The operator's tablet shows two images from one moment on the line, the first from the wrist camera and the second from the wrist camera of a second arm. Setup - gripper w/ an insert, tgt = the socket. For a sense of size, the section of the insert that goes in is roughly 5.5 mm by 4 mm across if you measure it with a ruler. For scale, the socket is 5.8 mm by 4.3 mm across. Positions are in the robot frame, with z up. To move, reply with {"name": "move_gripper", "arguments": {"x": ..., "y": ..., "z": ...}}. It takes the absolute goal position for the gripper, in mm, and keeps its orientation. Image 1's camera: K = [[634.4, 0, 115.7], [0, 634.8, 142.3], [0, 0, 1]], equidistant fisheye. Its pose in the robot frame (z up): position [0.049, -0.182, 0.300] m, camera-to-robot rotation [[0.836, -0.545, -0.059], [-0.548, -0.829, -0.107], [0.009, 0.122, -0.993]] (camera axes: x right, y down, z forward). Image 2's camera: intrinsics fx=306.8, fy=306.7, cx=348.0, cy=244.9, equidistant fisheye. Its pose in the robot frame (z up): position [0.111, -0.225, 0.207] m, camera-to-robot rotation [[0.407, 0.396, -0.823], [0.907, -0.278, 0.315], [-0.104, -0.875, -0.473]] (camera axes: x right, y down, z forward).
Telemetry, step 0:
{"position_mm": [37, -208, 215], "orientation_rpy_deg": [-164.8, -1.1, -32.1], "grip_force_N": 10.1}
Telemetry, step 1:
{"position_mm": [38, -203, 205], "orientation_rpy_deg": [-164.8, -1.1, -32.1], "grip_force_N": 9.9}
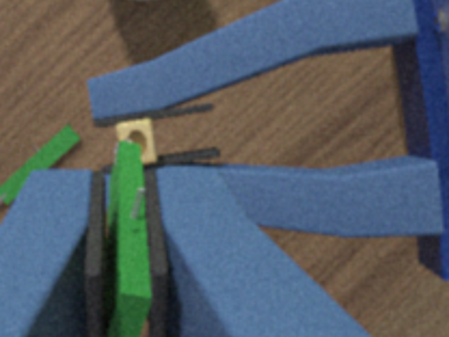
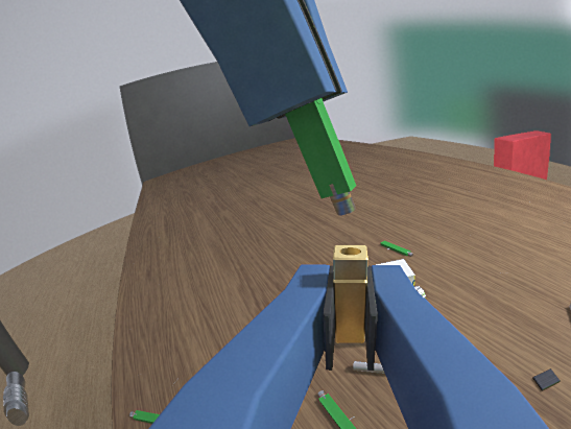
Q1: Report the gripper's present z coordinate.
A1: 205 mm
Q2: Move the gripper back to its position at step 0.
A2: {"name": "move_gripper", "arguments": {"x": 37, "y": -208, "z": 215}}
